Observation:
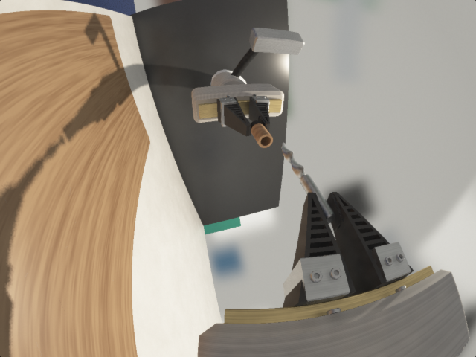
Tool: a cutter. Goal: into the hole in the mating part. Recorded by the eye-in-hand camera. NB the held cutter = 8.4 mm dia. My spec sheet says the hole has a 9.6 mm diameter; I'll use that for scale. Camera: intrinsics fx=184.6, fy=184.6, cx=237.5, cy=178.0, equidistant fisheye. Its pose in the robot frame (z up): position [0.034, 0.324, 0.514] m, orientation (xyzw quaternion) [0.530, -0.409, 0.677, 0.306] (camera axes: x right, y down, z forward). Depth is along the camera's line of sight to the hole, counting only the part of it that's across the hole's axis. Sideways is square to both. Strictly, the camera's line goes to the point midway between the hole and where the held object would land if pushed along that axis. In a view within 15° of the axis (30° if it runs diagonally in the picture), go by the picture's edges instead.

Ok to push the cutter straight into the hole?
No. Tilt the cutter's back end 7° to the far side, pivoting on its leading end. Move the cutter 10 mm left and 10 mm to the near side. Then slide it straight in.

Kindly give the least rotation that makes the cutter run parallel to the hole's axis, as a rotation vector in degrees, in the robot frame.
[1, 5, 5]

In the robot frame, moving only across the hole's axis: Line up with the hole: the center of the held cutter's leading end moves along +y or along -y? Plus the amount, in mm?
+y, 4 mm

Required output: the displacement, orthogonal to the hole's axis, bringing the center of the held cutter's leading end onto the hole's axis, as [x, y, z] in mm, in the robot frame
[1.3, 3.7, -13.6]
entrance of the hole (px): [265, 141]
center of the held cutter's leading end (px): [283, 146]
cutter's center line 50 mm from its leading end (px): [307, 182]
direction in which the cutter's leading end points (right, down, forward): [-0.14, -0.61, 0.78]
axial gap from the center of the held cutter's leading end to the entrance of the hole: 7 mm
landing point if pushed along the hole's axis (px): [279, 142]
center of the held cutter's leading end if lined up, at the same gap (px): [268, 145]
